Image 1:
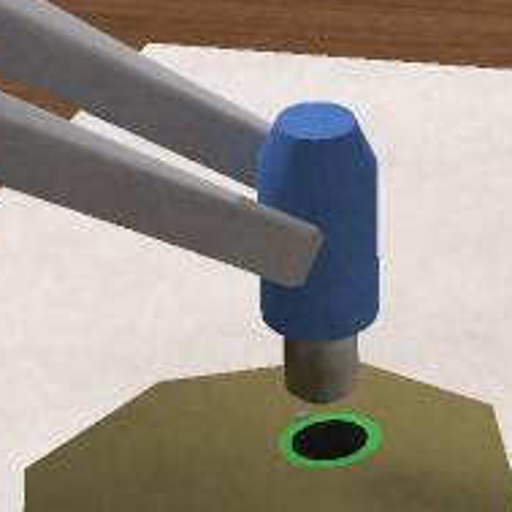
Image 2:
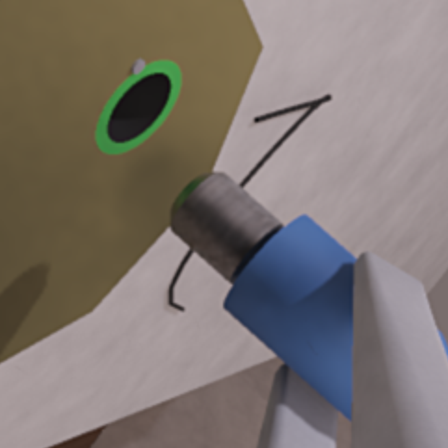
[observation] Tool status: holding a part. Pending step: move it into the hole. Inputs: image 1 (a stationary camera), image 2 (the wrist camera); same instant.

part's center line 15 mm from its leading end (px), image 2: [271, 266]
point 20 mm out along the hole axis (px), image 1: [317, 325]
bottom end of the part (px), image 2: [189, 194]
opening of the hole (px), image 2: [139, 108]
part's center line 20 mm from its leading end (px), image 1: [319, 274]
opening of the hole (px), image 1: [329, 440]
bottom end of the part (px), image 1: [321, 389]
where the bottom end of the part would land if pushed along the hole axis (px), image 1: [328, 459]
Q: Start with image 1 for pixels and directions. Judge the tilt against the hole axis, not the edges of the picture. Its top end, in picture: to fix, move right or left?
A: left
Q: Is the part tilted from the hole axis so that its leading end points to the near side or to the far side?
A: far side
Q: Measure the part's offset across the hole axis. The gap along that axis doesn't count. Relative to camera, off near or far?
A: Near
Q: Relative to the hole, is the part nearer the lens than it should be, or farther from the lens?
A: Nearer
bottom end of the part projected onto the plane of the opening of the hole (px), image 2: [127, 139]
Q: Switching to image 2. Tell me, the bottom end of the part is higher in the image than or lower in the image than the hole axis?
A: lower
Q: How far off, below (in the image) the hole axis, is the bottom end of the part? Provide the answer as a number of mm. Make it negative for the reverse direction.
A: 4
